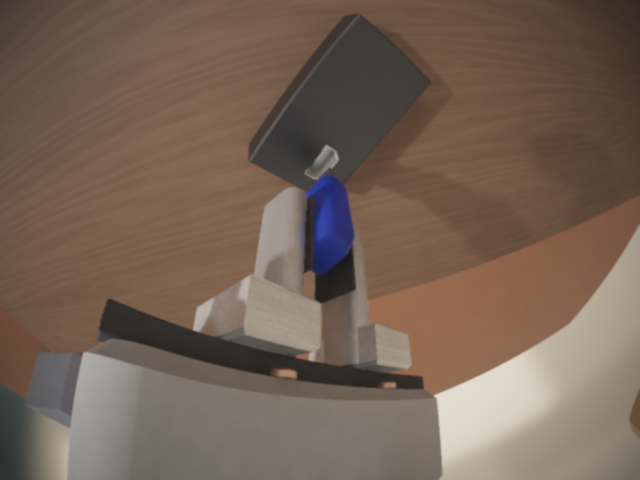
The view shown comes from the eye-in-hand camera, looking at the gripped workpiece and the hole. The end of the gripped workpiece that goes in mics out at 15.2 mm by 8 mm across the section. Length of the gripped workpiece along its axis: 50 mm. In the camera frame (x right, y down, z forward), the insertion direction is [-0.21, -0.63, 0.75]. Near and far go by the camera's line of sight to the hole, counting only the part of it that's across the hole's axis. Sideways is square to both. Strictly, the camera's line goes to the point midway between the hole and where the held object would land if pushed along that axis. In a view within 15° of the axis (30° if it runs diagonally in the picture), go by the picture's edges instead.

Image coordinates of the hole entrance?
(323, 164)

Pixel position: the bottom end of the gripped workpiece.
(324, 185)

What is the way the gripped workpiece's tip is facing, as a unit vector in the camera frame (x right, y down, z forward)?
[0.01, -0.52, 0.85]

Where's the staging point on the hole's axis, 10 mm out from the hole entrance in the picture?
(328, 174)

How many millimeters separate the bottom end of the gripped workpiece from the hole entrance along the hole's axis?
13.3 mm

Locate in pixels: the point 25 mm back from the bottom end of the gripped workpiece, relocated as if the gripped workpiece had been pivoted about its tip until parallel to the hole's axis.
(338, 220)

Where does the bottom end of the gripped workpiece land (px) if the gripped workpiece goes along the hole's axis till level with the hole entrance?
(318, 171)

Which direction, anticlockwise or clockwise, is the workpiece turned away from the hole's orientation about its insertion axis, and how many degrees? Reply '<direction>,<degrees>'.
clockwise,6

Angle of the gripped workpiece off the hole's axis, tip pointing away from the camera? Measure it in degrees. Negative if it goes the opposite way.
13

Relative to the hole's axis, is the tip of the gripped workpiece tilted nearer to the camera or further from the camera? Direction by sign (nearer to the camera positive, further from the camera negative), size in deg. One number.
-13

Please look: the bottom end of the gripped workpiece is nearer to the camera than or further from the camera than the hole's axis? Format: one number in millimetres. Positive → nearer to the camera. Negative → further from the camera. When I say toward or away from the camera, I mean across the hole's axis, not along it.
-2.2

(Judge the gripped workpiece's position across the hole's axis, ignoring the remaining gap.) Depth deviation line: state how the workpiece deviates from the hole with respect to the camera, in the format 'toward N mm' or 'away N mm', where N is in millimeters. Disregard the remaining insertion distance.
away 2.2 mm

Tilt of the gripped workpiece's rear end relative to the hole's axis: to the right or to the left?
left
